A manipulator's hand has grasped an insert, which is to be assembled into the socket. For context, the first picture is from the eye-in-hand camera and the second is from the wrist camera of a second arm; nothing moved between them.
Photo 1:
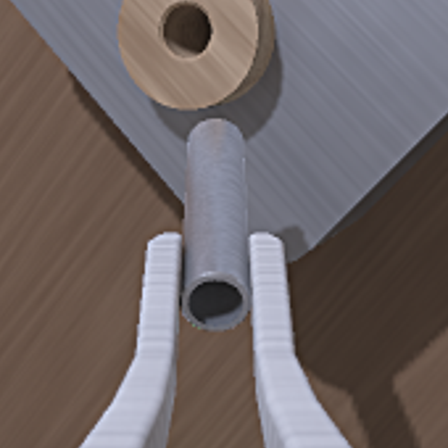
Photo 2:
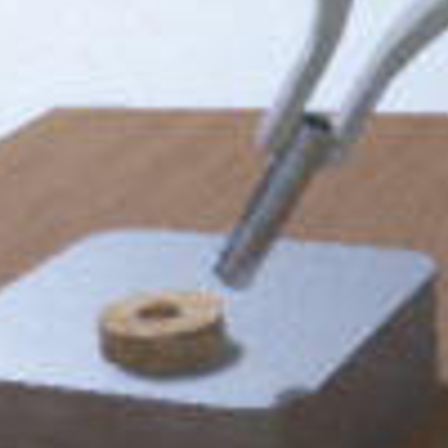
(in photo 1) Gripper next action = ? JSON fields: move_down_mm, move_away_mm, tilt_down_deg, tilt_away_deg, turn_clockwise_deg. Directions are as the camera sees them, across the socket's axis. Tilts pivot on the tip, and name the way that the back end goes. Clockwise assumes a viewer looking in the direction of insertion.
{"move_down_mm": -14.9, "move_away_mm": 6.2, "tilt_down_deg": -26, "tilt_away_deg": 21, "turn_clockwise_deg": 0}
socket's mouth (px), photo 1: (185, 31)
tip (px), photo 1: (215, 143)
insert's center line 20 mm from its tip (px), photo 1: (215, 238)
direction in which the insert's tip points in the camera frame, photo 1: [0.00, -0.34, 0.94]
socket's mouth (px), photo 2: (159, 311)
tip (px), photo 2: (231, 276)
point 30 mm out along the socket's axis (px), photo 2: (143, 136)
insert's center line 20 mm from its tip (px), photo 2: (287, 177)
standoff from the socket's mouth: 8.9 mm
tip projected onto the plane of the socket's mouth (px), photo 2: (235, 328)
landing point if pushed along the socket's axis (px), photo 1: (243, 135)
